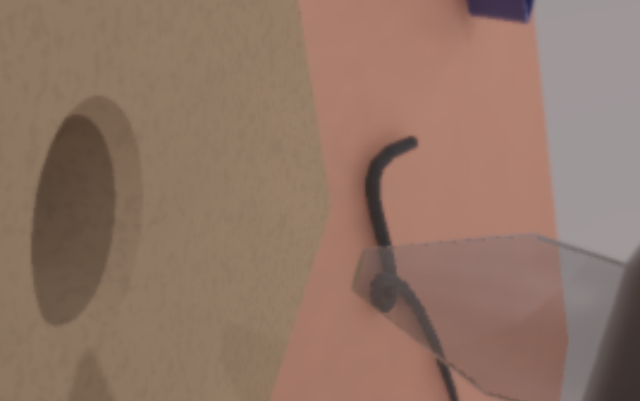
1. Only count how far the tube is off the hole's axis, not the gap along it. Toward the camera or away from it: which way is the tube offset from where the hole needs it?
Away
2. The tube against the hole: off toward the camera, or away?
away
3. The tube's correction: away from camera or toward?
Toward the camera.
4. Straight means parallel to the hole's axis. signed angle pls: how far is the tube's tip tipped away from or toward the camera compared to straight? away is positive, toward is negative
-18°
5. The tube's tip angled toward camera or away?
toward
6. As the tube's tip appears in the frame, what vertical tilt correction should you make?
Tip tilted down
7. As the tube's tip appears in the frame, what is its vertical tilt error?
Tip tilted up
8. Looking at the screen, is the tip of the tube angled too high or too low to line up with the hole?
Too high
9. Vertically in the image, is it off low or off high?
Low
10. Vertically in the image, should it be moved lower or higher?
Higher
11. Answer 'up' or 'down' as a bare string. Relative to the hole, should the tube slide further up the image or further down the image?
up
